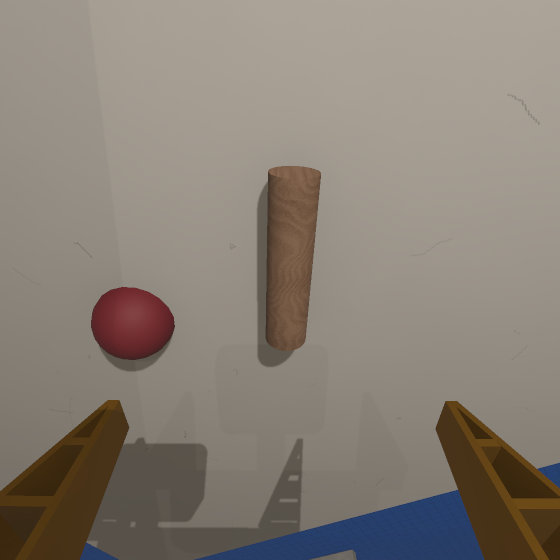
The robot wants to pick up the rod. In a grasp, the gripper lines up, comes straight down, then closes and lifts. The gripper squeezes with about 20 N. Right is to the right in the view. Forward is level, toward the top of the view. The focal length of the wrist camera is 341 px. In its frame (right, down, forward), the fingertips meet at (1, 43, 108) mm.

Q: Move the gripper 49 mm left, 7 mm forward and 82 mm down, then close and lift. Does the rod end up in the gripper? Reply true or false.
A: false

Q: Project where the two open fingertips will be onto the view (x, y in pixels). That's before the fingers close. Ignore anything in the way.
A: (89, 268) and (284, 269)

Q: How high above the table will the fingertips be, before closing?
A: 12 mm

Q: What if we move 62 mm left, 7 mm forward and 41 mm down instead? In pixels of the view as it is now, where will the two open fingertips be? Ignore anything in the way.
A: (10, 317) and (253, 318)

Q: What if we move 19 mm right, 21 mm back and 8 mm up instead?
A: (188, 477) and (494, 479)

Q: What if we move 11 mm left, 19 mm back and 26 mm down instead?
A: (134, 390) and (378, 391)

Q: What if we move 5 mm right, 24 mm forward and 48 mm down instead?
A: (169, 273) and (420, 273)

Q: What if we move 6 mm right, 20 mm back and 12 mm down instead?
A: (165, 420) and (430, 421)

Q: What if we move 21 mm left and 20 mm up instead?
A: (17, 476) and (390, 478)

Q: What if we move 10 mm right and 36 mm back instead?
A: (175, 477) and (444, 478)

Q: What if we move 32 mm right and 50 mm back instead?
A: (236, 497) and (491, 498)
